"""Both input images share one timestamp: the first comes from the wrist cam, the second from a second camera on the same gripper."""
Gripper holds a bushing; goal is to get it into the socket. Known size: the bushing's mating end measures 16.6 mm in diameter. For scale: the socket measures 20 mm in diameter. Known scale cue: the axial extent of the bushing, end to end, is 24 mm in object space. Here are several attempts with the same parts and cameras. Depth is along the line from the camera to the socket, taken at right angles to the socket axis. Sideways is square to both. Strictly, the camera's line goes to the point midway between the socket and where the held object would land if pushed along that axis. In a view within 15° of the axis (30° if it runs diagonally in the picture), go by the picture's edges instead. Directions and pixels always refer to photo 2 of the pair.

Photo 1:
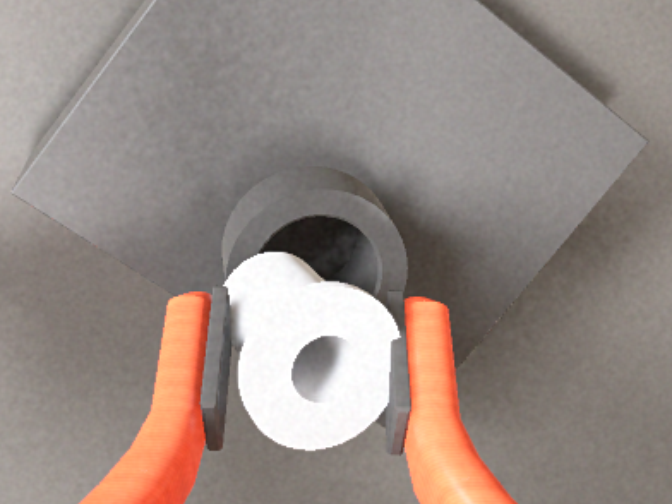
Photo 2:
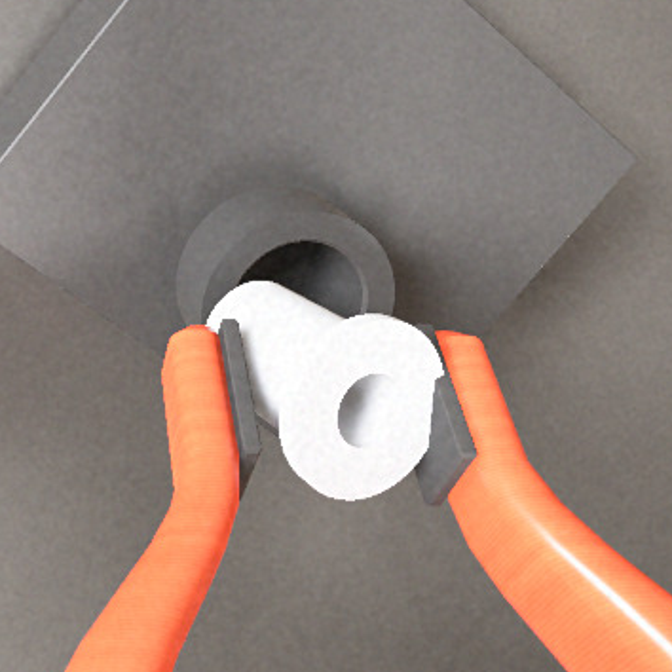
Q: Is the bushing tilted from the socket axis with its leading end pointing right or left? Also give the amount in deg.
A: left, 12°
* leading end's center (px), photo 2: (253, 337)
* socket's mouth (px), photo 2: (299, 307)
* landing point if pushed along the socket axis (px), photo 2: (244, 327)

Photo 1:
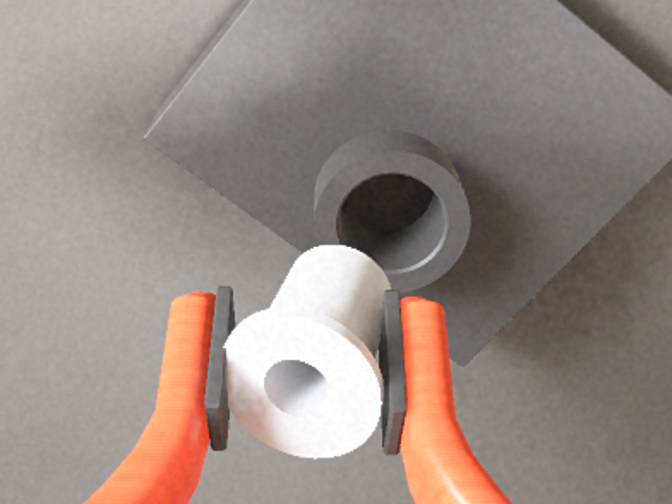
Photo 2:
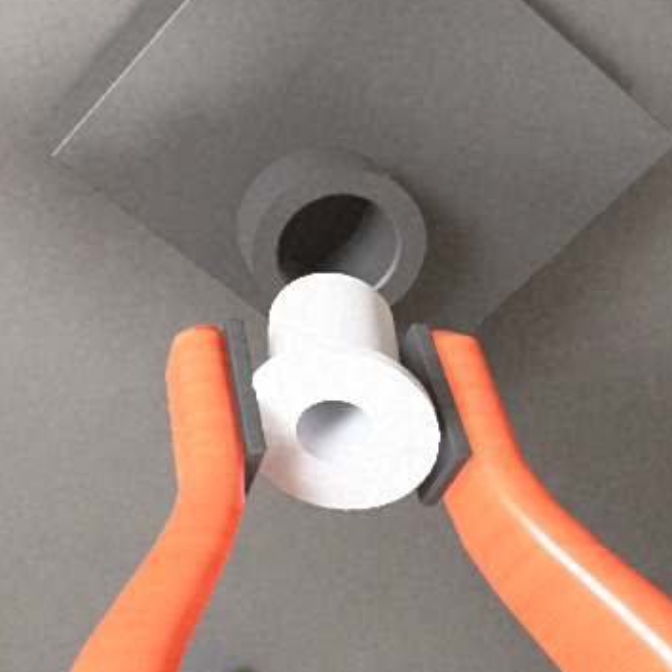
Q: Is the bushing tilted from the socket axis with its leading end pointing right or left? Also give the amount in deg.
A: right, 14°
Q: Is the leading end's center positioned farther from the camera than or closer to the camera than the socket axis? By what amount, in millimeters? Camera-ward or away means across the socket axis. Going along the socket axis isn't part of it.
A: closer, 8 mm
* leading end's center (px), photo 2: (330, 325)
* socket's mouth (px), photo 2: (338, 250)
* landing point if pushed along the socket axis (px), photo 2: (277, 235)

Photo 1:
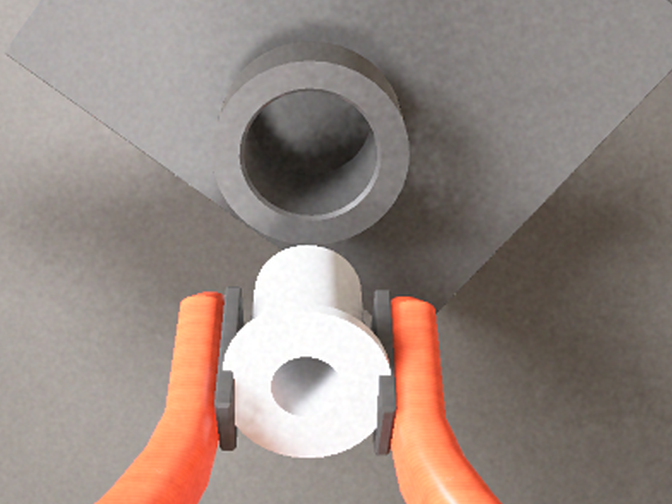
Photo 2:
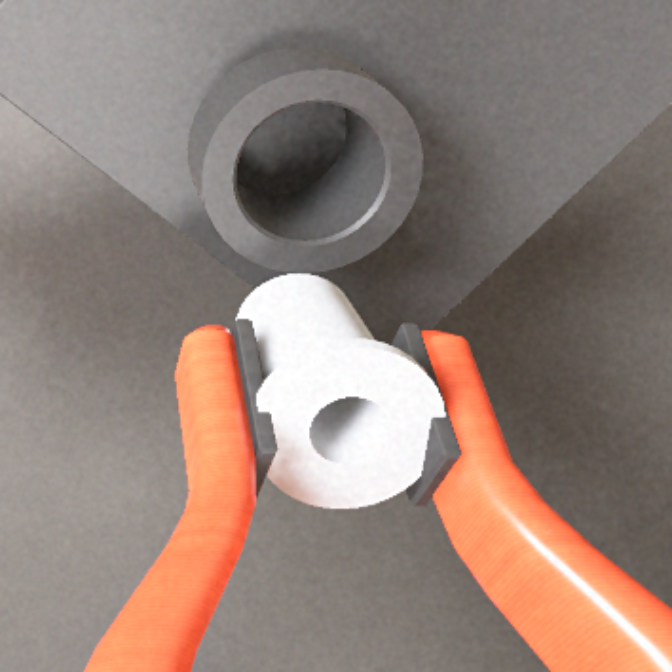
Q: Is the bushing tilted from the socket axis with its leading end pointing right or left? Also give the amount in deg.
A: 0°
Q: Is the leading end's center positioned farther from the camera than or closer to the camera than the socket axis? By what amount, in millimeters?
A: farther, 19 mm
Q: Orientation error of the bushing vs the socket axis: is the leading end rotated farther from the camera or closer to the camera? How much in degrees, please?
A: 0°
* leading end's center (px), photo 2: (294, 326)
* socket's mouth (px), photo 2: (311, 174)
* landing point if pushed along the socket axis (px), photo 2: (293, 325)

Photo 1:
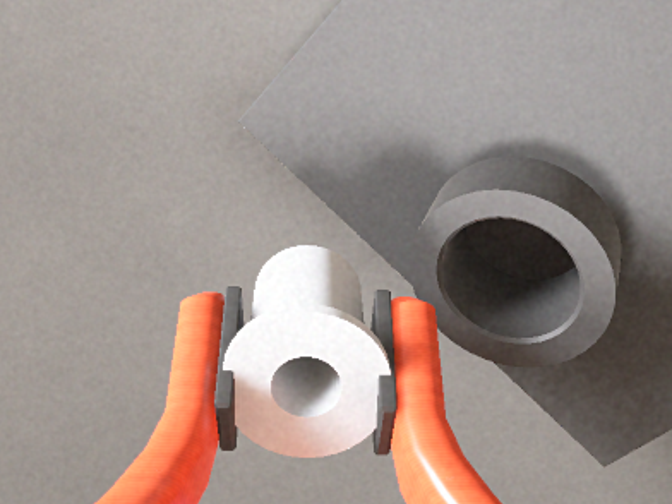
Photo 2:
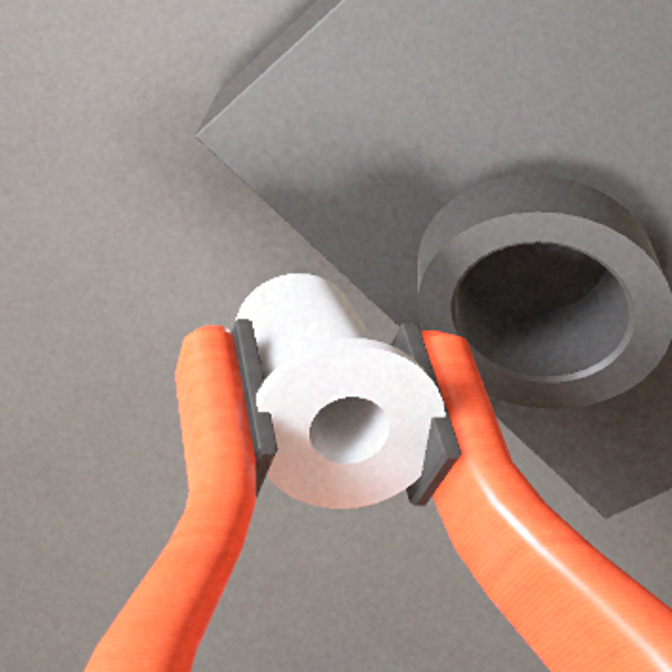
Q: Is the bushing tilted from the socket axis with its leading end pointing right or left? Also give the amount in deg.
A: left, 21°
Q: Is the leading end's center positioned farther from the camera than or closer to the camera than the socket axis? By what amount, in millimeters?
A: farther, 4 mm
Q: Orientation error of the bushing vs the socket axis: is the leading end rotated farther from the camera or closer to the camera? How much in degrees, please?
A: farther, 2°
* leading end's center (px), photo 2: (294, 326)
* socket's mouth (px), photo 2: (540, 313)
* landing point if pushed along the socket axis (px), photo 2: (296, 314)

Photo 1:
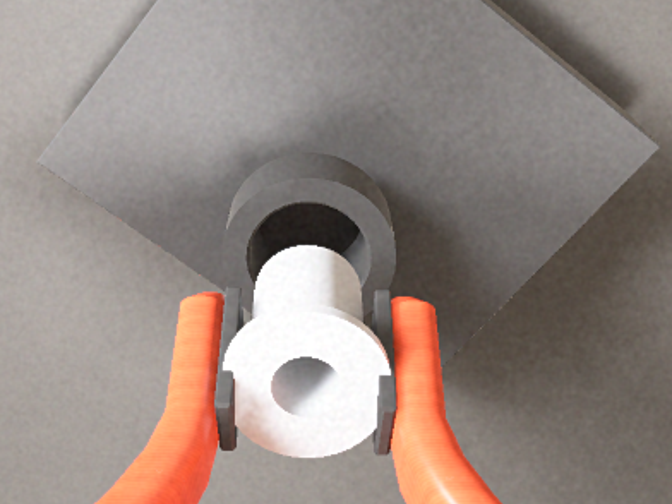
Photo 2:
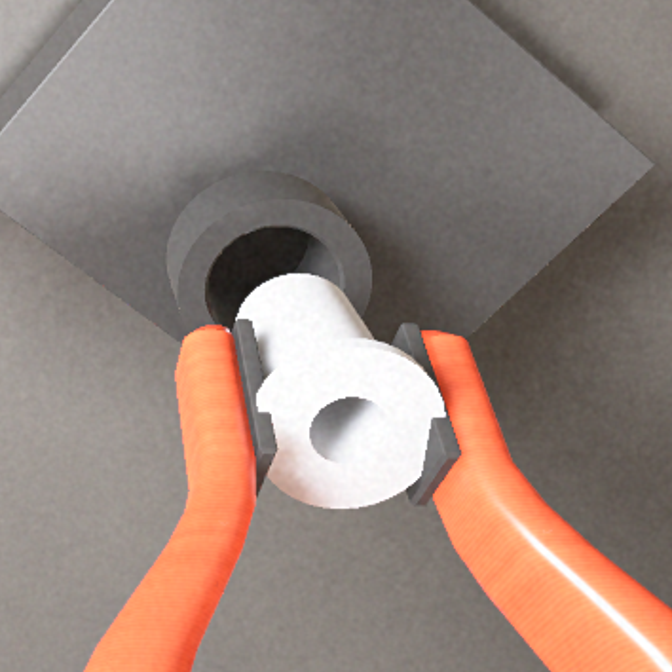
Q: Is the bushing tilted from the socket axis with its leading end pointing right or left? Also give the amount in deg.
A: 0°
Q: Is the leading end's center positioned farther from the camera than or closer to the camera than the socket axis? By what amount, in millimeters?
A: 0 mm
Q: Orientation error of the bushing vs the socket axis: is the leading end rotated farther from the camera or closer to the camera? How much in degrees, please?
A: 0°
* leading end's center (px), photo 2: (294, 326)
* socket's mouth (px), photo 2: (274, 288)
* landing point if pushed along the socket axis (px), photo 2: (274, 288)

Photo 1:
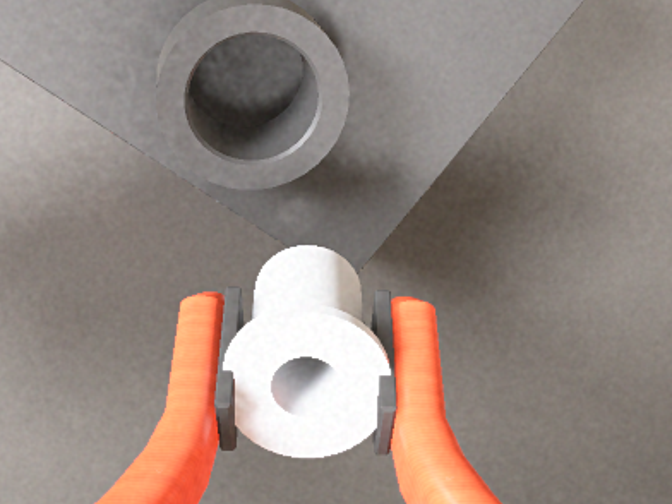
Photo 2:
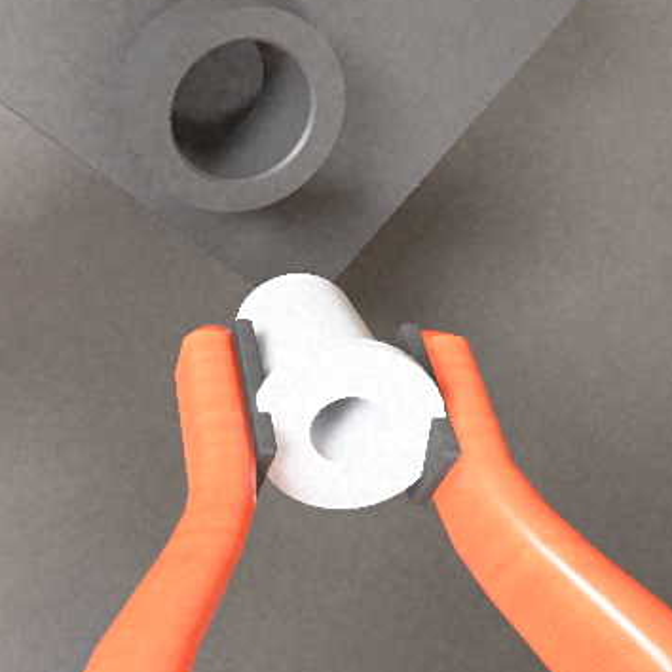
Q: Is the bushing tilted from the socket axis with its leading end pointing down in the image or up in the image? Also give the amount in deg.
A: up, 7°
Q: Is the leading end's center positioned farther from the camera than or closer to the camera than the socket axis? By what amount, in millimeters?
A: farther, 26 mm
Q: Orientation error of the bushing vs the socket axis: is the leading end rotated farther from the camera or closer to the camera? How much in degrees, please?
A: farther, 6°
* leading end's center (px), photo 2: (294, 326)
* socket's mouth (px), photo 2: (243, 112)
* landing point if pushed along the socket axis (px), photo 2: (276, 306)
